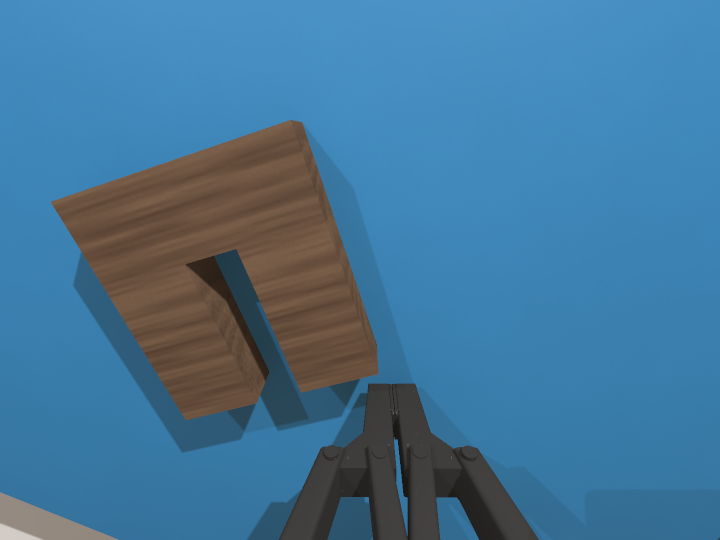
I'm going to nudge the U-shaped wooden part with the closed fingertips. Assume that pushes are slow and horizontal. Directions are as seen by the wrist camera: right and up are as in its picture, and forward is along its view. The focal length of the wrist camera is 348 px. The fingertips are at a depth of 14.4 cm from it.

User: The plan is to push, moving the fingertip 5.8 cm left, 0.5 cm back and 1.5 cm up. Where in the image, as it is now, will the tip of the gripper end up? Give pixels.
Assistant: [247, 362]

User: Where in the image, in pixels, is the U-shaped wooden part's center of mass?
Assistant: [235, 277]

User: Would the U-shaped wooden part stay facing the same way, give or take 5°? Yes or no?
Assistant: No

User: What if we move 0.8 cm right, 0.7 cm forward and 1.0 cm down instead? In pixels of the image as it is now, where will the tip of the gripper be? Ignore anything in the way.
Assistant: [409, 414]
